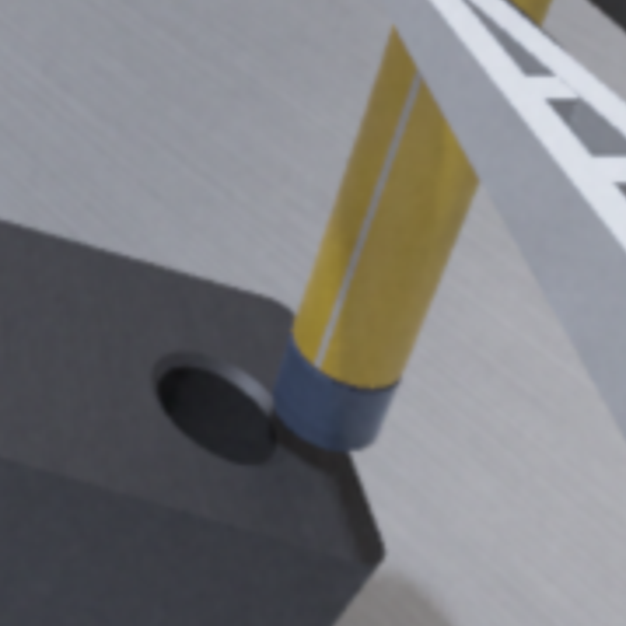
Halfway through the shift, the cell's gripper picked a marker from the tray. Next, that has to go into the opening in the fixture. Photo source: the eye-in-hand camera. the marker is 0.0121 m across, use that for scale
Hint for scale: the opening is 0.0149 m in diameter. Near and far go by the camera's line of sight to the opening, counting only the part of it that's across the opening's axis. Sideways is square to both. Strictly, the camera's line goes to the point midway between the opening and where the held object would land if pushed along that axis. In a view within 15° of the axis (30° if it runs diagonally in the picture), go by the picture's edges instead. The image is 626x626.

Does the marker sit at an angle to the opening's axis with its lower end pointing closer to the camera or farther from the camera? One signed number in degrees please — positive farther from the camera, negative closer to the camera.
10

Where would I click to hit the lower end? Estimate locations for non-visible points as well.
(323, 414)

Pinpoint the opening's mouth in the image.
(220, 406)

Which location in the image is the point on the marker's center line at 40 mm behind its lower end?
(416, 159)

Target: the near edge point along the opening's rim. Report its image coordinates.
(199, 437)

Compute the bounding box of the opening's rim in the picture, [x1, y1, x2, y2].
[161, 358, 281, 458]

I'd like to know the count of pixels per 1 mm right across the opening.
9.3

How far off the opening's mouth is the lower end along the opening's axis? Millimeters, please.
4.0 mm

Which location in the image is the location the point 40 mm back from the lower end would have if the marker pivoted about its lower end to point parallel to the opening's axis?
(492, 160)
